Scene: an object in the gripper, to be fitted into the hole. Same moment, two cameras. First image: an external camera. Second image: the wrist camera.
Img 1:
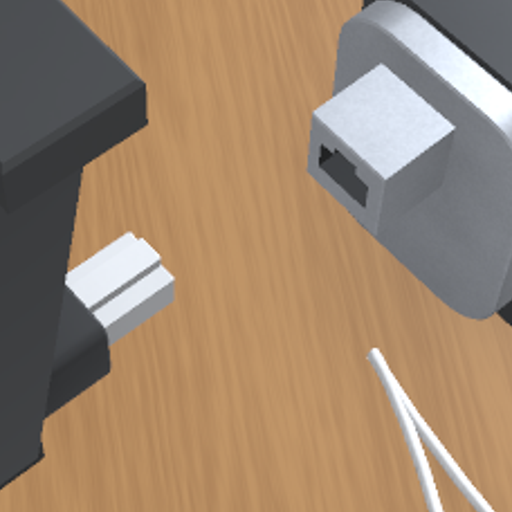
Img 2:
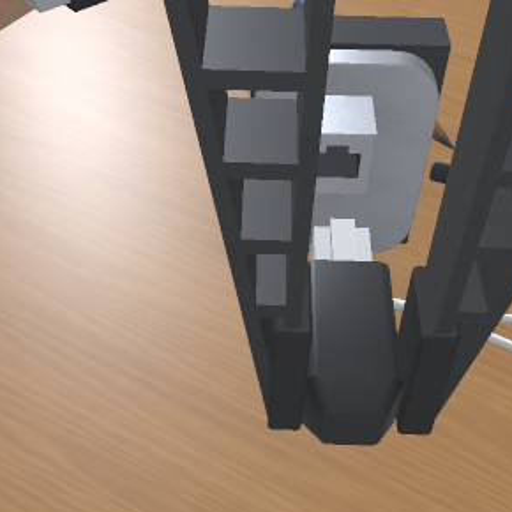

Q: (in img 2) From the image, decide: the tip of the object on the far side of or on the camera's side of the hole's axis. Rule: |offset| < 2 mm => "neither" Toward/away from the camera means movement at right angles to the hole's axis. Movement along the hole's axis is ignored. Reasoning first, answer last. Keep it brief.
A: Img 2: tip at [339, 238], hole at [335, 165]
Img 1: tip at [152, 265], hole at [343, 176]
Let g be the gap along the axis, d the offset away from img 2's camera, and s the offset to the right in img 2
s ≈ -0.4 mm
In img 2 it looks 15.0 mm out along the axis: 0.59 g + 0.81 d = 15.0
In img 1 it looks 33.2 mm out along the axis: 0.9 g + 0.35 d - 0.24 s = 33.2
Solving: g = 41.3 mm, d = -11.5 mm
=> camera's side
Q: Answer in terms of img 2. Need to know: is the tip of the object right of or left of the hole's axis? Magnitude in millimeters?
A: left, 0.4 mm
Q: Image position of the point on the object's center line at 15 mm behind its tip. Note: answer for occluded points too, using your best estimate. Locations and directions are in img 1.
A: [78, 316]
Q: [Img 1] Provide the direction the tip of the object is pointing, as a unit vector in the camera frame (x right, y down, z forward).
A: [0.76, -0.54, 0.36]
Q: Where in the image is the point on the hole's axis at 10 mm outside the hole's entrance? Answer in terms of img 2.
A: [337, 190]
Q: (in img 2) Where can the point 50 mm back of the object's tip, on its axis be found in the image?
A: [351, 421]
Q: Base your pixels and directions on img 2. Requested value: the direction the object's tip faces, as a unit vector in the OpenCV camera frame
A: [0.03, -0.78, 0.62]
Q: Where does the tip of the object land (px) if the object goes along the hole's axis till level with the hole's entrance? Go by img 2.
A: [330, 127]
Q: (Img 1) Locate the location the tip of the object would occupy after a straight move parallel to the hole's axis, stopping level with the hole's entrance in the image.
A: [338, 131]
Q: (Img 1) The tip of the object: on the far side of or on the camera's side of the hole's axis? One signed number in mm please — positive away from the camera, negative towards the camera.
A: -8.9
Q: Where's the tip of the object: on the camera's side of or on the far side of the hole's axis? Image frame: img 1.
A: camera's side
